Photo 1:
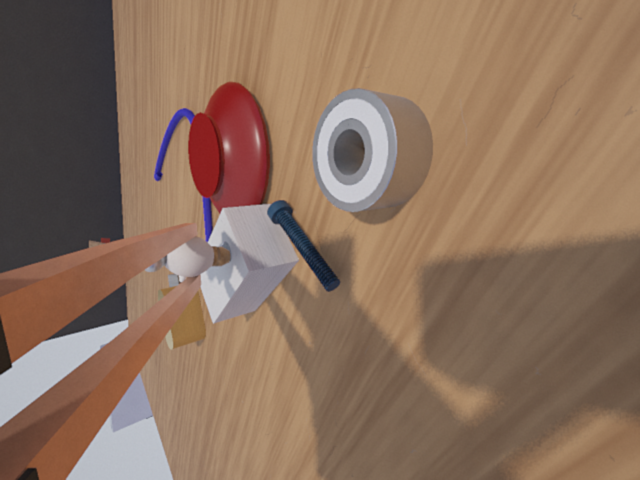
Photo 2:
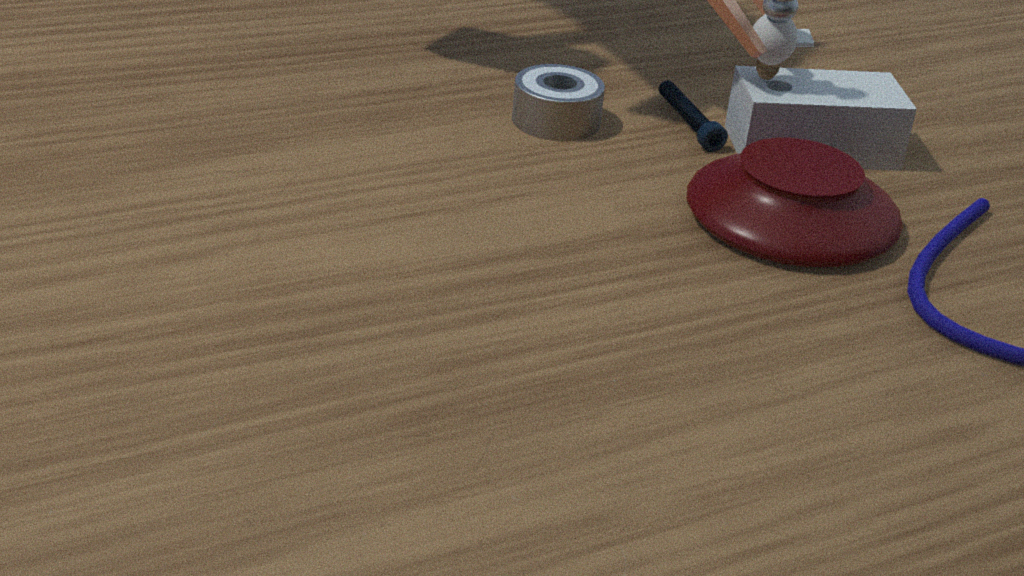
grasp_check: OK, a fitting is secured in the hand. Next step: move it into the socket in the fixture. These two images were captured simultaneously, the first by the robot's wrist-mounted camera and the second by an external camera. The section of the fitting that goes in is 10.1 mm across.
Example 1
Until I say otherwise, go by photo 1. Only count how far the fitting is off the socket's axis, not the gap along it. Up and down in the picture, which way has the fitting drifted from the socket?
Down
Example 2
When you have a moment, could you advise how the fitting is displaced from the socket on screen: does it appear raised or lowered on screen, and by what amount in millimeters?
Lowered, 2 mm
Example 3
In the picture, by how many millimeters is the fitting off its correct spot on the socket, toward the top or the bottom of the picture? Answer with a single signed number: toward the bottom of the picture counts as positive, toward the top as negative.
+2 mm
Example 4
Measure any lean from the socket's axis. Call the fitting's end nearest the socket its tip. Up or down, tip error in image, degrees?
Down 11°
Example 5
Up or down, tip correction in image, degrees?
Up 11°
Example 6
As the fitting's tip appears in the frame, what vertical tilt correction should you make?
Tip tilted up
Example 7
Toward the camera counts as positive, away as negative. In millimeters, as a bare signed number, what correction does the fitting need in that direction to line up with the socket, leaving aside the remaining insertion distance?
-7
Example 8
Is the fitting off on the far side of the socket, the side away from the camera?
No
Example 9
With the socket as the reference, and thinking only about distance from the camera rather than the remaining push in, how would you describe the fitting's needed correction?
Further from the camera
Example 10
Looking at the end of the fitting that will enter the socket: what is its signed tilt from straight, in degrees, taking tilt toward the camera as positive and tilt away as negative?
3°
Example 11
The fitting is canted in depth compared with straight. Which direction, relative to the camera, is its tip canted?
Toward the camera
